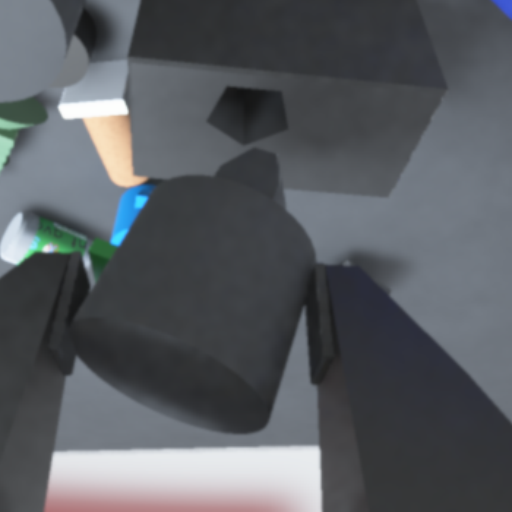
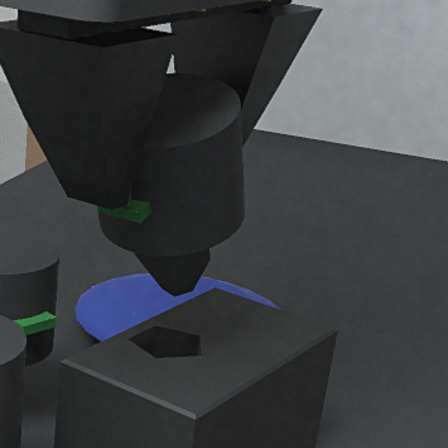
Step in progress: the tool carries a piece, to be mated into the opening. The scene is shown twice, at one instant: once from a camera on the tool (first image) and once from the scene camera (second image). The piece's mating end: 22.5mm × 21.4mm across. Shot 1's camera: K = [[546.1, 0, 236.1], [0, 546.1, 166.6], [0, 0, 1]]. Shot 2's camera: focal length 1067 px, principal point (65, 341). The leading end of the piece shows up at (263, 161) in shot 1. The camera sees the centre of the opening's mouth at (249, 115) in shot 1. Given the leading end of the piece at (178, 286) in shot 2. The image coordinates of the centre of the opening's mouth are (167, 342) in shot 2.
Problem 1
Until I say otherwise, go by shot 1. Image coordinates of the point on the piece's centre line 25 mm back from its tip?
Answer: (229, 237)
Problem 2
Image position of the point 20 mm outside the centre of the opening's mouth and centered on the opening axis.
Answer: (249, 171)
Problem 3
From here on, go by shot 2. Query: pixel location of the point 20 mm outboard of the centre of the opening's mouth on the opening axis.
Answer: (175, 281)
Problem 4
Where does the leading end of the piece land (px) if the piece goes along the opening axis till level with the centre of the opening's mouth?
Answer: (172, 338)
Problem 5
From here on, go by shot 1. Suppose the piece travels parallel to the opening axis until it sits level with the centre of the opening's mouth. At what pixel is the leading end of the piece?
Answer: (262, 114)
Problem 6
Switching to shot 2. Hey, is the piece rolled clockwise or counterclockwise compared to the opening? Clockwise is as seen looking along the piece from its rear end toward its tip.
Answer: Counterclockwise
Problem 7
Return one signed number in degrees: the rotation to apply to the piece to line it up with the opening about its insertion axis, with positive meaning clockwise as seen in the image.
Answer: 2.9
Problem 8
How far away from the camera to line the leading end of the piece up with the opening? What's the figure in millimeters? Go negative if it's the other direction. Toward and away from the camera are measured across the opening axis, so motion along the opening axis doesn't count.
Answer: -3.5
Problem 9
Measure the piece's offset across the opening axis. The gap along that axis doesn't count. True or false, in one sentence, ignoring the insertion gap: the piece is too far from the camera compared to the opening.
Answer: True, it is too far from the camera.
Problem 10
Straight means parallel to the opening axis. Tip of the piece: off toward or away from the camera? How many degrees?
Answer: Away, 16.5°
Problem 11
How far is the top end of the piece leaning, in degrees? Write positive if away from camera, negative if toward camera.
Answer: -16.5°
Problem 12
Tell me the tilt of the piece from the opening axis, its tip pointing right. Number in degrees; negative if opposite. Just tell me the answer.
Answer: 9.8
